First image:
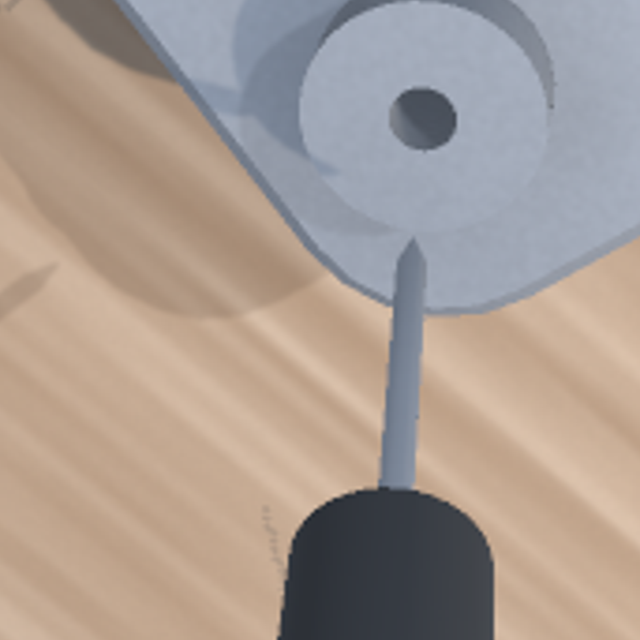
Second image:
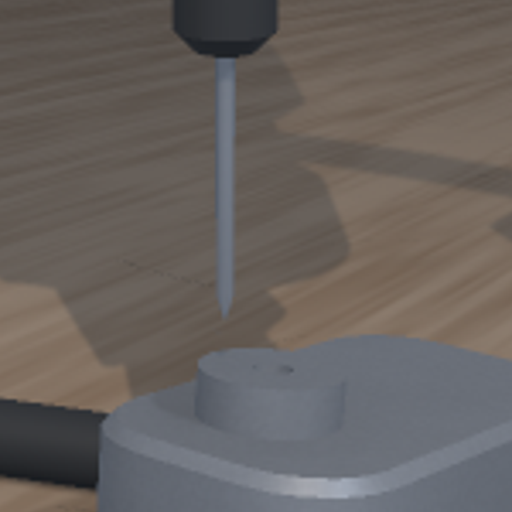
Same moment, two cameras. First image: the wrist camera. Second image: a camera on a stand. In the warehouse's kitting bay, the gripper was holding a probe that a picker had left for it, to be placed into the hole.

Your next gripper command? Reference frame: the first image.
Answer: Swing the probe's rear end 7° left and 5° towards the camera, pivoting on its tip. Shift the probe 1.6 mm left and 5.4 mm towards the camera. Then slide it straight in.
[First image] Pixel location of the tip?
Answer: [413, 239]
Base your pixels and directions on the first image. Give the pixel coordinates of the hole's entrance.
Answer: [422, 119]
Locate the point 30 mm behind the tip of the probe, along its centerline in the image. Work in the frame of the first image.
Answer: [390, 577]
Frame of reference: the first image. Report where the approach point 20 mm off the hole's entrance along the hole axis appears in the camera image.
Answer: [376, 268]
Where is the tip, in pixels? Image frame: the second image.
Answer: [225, 318]
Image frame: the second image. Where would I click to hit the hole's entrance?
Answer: [272, 368]
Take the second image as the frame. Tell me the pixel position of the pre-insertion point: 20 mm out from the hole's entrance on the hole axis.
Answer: [289, 175]
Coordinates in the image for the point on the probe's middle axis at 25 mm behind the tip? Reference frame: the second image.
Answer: [225, 73]
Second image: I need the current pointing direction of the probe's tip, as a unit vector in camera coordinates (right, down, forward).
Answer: [-0.01, 0.89, 0.46]
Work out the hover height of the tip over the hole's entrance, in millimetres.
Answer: 5.4 mm
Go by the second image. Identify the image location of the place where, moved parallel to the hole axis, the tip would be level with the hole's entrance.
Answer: [221, 369]
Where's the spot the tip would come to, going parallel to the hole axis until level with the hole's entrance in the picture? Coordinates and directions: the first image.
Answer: [424, 201]
